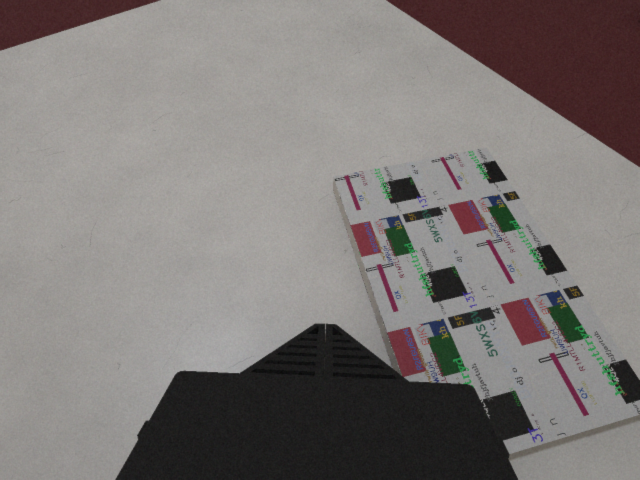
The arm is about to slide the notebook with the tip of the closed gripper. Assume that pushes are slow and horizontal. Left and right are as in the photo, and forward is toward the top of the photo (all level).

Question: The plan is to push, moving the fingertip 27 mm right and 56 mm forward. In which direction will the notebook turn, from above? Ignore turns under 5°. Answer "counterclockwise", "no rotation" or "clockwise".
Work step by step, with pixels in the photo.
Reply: The push goes from (325, 331) to (377, 223).
In the photo, it goes mostly up.
The center of mass is at (463, 277).
The push's line passes left of the center of mass.
Pushing up, left of the center of mass, turns it clockwise.
Answer: clockwise

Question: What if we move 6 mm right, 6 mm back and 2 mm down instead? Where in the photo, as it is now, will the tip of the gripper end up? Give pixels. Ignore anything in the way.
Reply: (340, 346)

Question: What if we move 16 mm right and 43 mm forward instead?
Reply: (356, 245)
